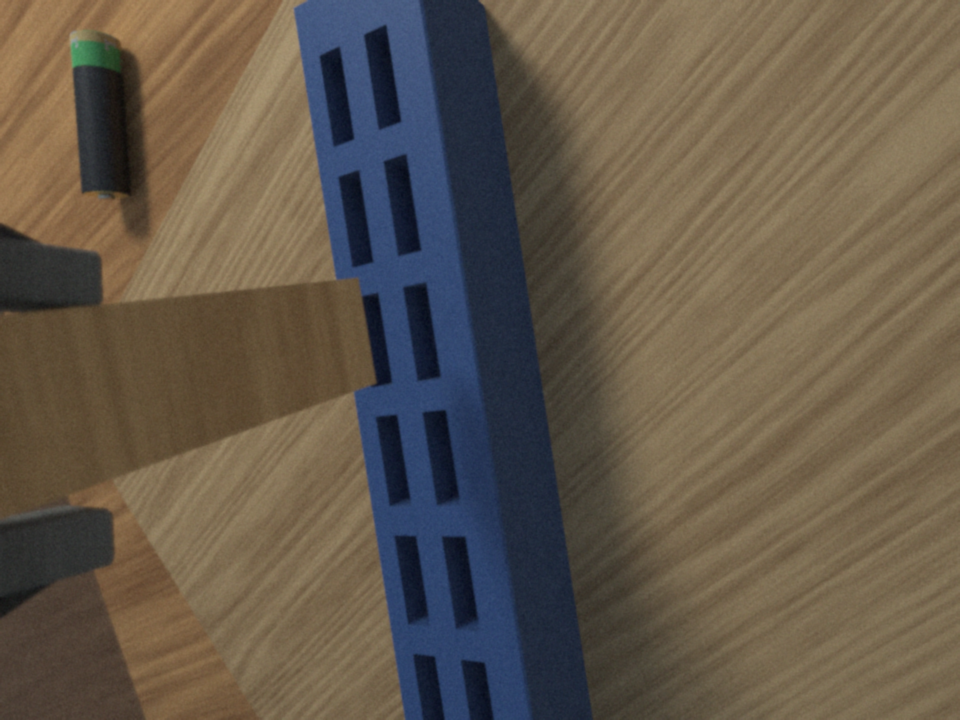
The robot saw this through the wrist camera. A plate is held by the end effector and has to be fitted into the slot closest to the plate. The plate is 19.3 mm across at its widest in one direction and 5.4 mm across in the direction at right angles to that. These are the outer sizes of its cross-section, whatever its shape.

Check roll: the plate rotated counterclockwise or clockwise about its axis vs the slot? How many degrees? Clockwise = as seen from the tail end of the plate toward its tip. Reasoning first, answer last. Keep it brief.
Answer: Across its tip, its midline runs from x=347, y=279 to x=365, y=383
Matched to the slot, that would run from x=345, y=279 to x=367, y=383
So it's rolled about 3° clockwise
=> clockwise, 3°
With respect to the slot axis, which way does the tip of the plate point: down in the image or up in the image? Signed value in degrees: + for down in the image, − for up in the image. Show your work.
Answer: Tip at x=356, y=332
50 mm back along its center line: x=84, y=394
If it were straight, that would be at x=73, y=356
The difference has a component of 39.2 px down in the image
At about 8.92 px/mm, that's 39.2 / 8.92 = 4.4 mm
Its tail end leans asin(4.4 / 50) = 5° that way, so its tip points up in the image
=> -5
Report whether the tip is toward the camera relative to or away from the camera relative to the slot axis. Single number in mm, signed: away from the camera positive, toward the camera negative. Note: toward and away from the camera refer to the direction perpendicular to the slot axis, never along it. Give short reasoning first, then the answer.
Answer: Tip at x=356, y=332, slot at x=421, y=332
Gap along the axis ≈ 16.6 mm
Pushed straight in, it lands at x=407, y=327
Its miss has a component of 13.7 px away from the camera
Scale that way ≈ 4.1 px/mm
Offset = 13.7 / 4.1 = 3.3 mm
=> 3.3
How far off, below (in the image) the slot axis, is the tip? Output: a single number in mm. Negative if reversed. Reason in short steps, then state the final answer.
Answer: Tip at x=356, y=332, slot at x=421, y=332
Gap along the axis ≈ 16.6 mm
Pushed straight in, it lands at x=407, y=327
Its miss has a component of 5.8 px up in the image
Scale that way ≈ 4.91 px/mm
Offset = 5.8 / 4.91 = 1.2 mm
=> -1.2
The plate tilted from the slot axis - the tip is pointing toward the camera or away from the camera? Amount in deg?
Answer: away, 1°
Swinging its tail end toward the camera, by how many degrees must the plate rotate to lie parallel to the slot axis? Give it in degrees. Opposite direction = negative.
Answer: -1
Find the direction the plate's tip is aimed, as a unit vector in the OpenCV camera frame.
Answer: [0.45, -0.17, 0.88]
